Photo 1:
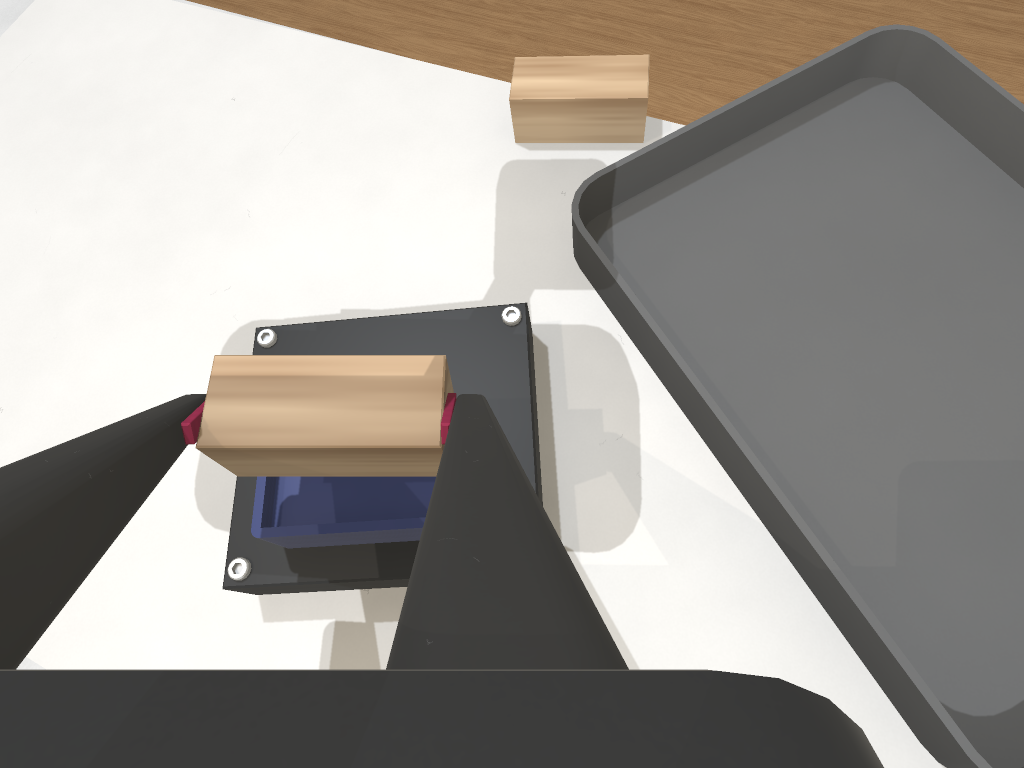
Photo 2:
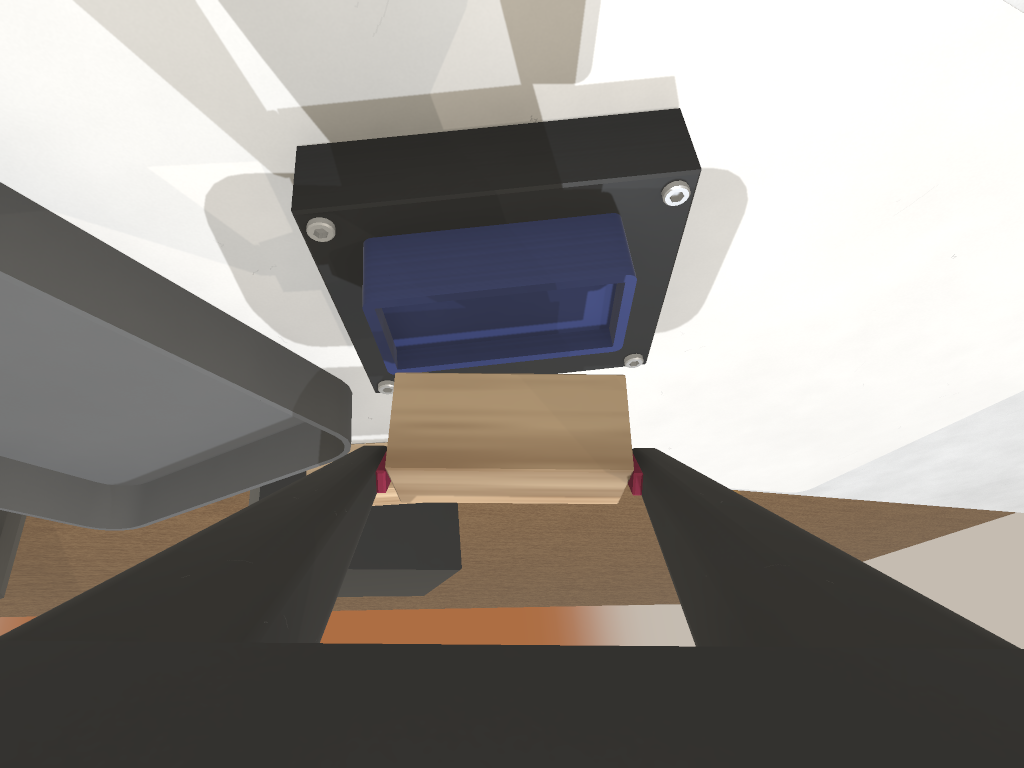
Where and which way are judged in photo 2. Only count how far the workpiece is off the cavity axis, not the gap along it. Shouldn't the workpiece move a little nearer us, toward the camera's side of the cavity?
Yes

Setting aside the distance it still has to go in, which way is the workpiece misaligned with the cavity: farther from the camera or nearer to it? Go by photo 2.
Farther

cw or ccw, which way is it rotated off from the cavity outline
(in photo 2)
cw

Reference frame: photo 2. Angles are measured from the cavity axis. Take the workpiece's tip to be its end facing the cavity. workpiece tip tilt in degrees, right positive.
6

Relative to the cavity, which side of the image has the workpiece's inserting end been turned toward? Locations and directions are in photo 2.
Right

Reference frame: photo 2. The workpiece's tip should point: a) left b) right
a
